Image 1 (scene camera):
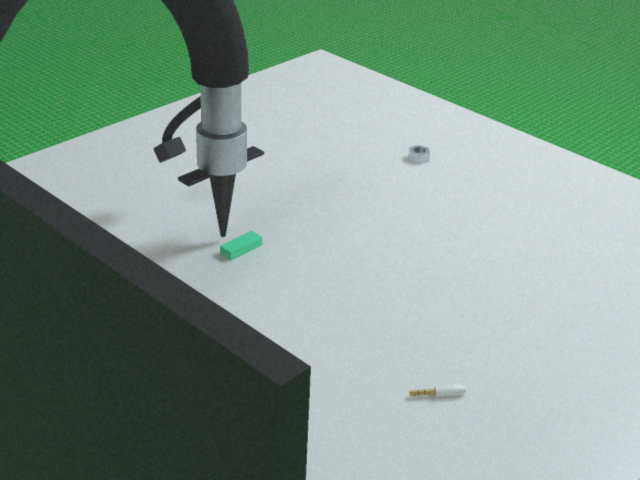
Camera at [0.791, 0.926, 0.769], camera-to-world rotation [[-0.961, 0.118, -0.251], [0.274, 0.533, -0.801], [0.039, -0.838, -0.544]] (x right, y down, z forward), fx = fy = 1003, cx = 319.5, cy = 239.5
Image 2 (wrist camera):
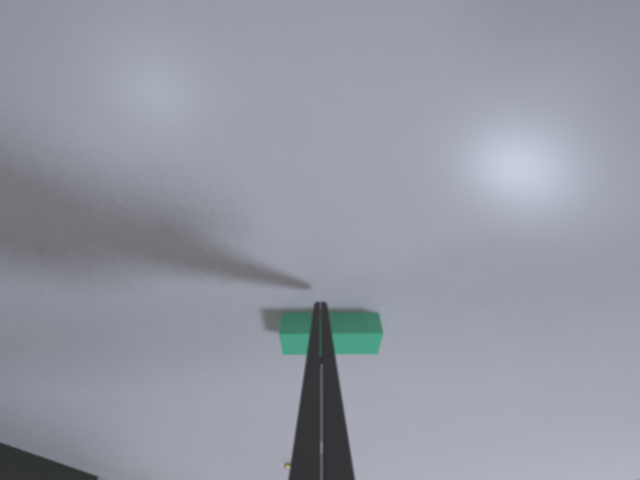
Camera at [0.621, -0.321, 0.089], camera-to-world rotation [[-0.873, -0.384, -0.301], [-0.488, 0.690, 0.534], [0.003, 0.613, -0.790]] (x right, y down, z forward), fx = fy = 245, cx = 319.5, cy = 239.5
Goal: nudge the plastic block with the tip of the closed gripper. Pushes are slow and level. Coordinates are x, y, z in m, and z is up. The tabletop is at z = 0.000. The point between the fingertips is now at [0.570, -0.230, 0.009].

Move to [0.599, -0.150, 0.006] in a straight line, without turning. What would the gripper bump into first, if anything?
The plastic block
